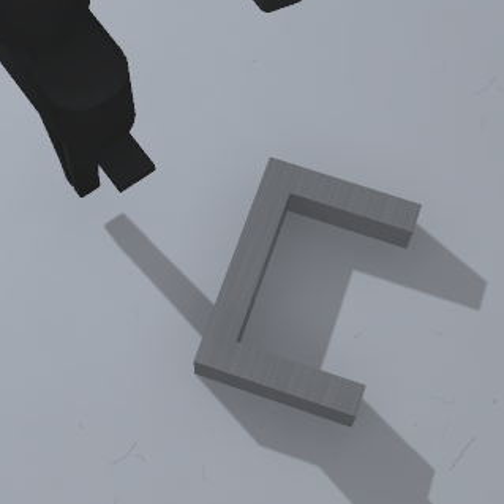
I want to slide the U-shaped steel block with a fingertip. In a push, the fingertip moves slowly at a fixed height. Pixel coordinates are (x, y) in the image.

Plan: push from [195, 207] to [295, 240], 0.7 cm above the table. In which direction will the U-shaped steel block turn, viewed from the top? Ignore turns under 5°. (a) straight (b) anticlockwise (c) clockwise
c
